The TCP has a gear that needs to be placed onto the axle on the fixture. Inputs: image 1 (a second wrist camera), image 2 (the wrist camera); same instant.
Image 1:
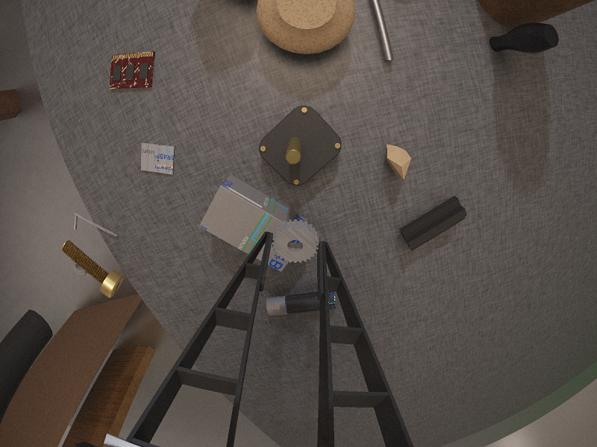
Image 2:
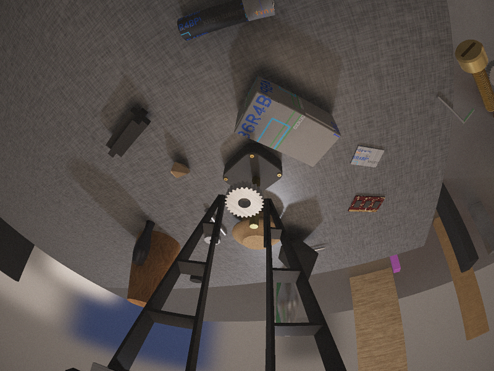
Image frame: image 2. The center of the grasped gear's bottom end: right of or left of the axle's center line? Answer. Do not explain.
left
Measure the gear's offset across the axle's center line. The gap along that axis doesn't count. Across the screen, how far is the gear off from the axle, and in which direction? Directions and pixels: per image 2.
8 mm to the left
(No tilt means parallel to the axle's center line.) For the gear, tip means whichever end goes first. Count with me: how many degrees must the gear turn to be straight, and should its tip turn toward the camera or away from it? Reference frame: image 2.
11.3 degrees, toward the camera.
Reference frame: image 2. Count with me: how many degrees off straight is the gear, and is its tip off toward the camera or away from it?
11.3 degrees, away from the camera.
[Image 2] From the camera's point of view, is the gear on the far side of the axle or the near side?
The near side
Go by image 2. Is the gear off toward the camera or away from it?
toward
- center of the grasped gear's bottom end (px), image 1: [295, 237]
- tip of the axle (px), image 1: [293, 157]
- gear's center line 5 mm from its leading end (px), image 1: [295, 243]
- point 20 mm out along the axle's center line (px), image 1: [292, 165]
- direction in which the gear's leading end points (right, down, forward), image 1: [0.04, -0.58, 0.81]
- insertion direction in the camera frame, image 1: [0.00, -0.41, 0.91]
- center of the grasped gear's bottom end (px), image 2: [244, 196]
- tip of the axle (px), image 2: [253, 226]
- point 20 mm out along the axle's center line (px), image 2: [252, 247]
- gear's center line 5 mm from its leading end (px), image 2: [244, 201]
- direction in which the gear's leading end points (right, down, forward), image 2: [0.04, -0.58, 0.81]
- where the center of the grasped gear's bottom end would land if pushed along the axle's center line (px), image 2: [245, 190]
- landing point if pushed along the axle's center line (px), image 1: [295, 233]
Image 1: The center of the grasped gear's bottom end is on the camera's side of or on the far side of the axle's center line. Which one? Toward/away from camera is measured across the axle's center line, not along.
far side
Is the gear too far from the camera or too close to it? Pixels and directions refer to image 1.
Too far from the camera, by 45 mm.
